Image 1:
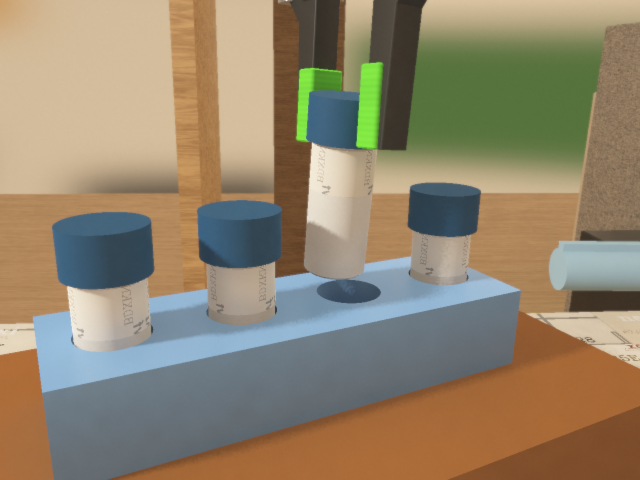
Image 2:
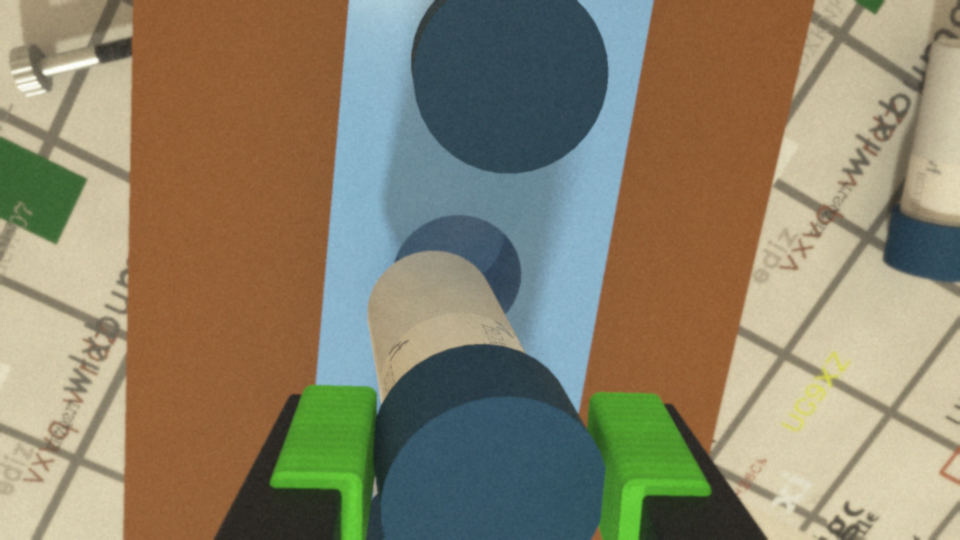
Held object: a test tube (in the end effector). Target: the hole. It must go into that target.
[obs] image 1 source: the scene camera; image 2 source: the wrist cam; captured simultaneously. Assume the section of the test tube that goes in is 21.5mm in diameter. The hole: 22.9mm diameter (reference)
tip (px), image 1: (333, 268)
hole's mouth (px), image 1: (348, 290)
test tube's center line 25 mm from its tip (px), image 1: (339, 201)
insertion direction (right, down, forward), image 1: [-0.02, 0.96, 0.28]
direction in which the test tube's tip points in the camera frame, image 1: [-0.07, 0.94, 0.34]
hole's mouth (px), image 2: (457, 277)
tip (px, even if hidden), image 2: (430, 309)
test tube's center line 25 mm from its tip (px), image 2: (451, 370)
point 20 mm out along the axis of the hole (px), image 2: (465, 320)
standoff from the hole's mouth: 7.4 mm
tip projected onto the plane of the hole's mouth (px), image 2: (428, 293)
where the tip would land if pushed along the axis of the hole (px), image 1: (333, 288)
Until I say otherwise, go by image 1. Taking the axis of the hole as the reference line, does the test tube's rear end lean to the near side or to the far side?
near side
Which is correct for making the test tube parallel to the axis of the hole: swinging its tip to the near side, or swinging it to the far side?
near side
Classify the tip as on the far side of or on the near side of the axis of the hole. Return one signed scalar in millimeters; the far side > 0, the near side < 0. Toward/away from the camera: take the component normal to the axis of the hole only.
2.2
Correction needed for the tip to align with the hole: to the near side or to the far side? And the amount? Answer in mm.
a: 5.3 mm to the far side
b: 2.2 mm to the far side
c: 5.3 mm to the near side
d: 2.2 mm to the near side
d
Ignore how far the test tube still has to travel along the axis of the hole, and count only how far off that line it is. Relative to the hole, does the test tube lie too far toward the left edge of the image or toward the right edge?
It lies too far toward the left edge.
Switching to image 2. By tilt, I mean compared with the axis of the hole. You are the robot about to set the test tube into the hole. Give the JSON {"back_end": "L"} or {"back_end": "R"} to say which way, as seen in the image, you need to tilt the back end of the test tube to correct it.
{"back_end": "L"}
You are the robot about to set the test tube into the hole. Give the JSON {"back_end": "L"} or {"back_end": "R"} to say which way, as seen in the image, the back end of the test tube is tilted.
{"back_end": "R"}
